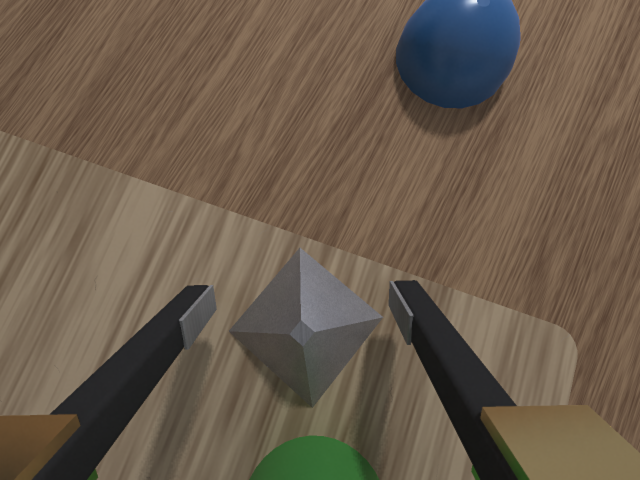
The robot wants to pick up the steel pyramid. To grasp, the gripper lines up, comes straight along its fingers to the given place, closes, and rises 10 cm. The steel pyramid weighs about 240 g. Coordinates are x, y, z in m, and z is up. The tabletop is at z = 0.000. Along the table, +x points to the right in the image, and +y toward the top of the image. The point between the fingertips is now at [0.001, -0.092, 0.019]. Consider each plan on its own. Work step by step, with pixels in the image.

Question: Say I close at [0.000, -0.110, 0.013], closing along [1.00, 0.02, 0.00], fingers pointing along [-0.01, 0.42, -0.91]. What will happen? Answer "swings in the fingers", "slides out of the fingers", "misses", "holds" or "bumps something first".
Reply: Open fingertips: [217, 335] and [386, 332]
Their height above the table: 0.013 m
Way in: clear.
The fingers overlap it by 0.013 m from their tips.
They meet a corner or a slope.
That's too steep for friction to hold.
Answer: slides out of the fingers

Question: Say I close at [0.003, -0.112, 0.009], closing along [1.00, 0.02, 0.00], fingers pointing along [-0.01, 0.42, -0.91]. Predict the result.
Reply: Open fingertips: [226, 337] and [390, 333]
Their height above the table: 0.009 m
Way in: clear.
The fingers overlap it by 0.015 m from their tips.
They meet a corner or a slope.
That's too steep for friction to hold.
Answer: It slips out of the fingers as they lift.
